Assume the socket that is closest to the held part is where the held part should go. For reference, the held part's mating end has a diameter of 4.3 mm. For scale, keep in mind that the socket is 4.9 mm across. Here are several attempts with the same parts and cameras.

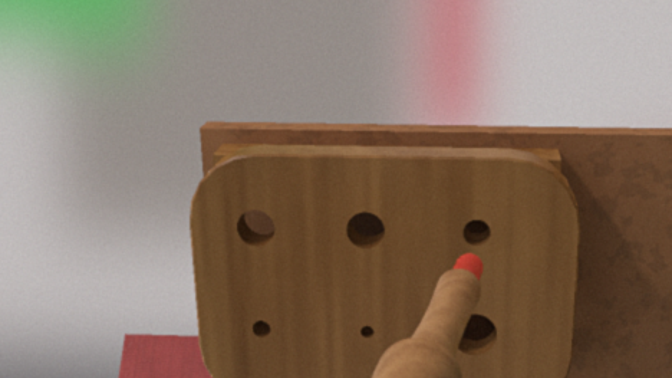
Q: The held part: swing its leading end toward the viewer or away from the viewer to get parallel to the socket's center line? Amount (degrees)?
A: 8° toward
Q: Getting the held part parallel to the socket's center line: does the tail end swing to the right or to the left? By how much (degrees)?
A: 5° right
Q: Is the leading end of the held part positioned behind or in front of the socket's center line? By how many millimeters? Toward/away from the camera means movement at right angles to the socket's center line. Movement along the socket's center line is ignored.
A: 3 mm in front
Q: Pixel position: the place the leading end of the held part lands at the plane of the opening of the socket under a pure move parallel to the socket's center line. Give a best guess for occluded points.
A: [471, 217]
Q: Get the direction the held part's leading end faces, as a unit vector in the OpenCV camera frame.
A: [0.16, -0.23, 0.96]

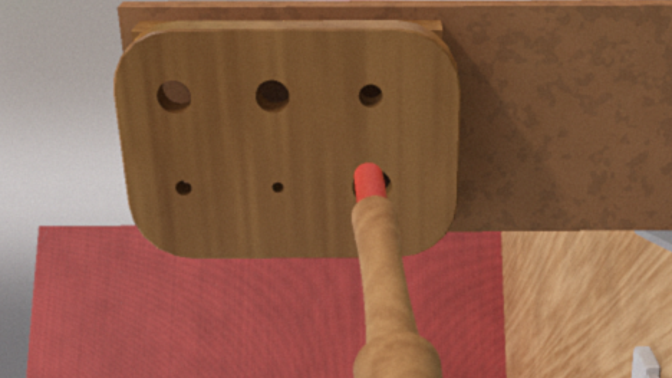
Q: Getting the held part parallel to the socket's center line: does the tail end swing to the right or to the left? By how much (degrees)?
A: 4° left
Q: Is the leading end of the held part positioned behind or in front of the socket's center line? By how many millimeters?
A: 6 mm in front
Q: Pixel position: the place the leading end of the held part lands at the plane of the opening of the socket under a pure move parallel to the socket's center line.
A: [372, 65]
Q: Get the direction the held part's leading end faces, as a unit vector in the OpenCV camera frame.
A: [-0.09, -0.46, 0.88]

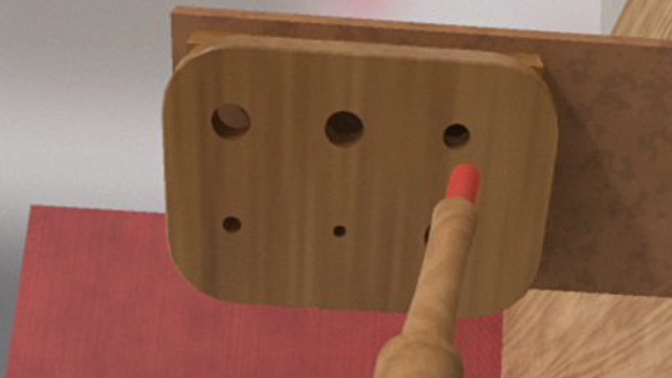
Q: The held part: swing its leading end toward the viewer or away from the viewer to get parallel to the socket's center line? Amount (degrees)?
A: 1° toward
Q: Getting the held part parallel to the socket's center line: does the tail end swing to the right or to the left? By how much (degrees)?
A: 8° right
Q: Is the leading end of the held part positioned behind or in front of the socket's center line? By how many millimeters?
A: 4 mm in front
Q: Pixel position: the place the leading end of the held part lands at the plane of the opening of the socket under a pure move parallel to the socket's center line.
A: [457, 113]
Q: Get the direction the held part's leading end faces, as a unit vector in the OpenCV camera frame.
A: [0.14, -0.46, 0.88]

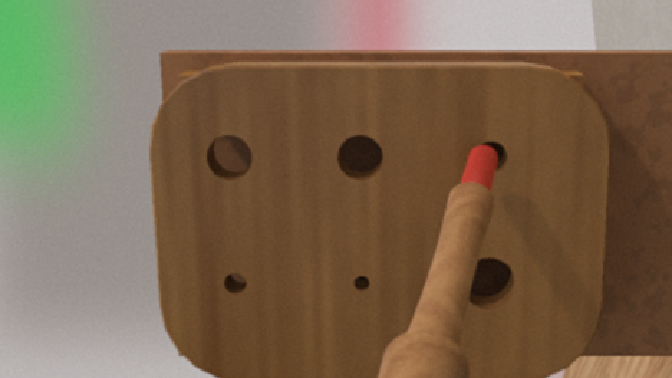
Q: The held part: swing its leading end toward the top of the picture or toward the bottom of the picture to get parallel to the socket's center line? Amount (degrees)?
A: 15° down
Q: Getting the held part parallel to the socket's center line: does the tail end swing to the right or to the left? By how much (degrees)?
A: 10° right
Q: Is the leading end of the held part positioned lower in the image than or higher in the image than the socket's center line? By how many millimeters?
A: 0 mm
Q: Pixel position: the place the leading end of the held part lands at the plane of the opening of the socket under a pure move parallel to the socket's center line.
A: [482, 154]
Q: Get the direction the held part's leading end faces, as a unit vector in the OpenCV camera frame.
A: [0.17, -0.50, 0.85]

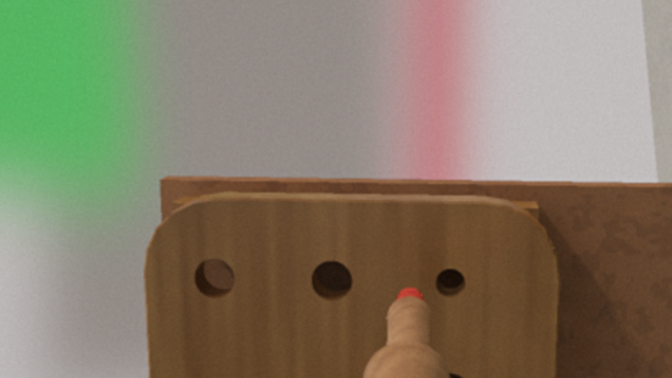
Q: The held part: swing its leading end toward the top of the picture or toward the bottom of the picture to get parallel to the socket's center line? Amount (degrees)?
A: 5° up
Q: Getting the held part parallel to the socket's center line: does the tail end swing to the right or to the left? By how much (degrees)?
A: 2° left
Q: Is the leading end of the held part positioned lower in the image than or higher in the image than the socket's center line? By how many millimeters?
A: 0 mm
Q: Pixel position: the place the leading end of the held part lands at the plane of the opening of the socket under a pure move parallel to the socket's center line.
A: [413, 284]
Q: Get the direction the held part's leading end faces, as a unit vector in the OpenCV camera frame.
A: [0.01, -0.14, 0.99]

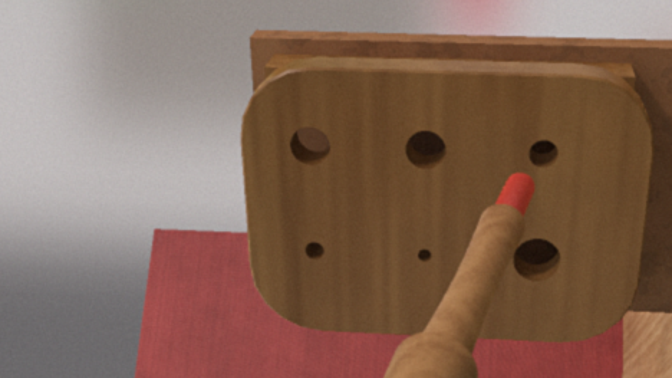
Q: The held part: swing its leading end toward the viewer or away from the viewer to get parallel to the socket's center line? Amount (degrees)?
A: 1° toward
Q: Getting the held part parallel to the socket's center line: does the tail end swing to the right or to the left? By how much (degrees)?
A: 10° right
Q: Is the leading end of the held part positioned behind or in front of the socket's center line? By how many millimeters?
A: 3 mm in front
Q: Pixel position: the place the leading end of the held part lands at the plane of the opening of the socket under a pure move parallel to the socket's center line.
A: [520, 137]
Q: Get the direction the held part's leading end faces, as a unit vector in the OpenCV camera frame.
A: [0.26, -0.43, 0.86]

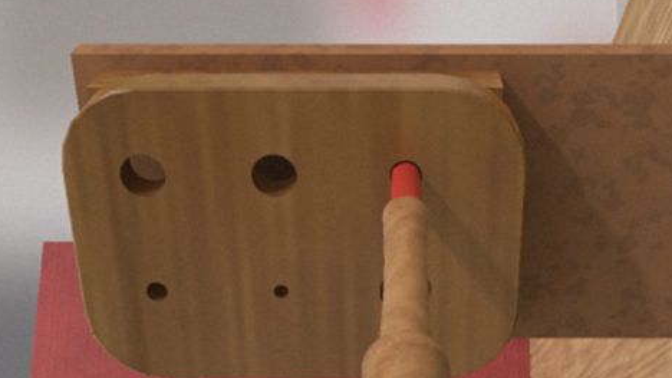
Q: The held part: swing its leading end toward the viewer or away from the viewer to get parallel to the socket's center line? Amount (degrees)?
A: 0°
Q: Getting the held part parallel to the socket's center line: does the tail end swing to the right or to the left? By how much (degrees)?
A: 0°
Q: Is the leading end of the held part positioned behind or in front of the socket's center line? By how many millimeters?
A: 0 mm
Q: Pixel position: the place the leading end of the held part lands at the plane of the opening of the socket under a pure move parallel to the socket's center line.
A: [405, 175]
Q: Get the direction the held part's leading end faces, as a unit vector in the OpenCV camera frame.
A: [0.00, -0.46, 0.89]
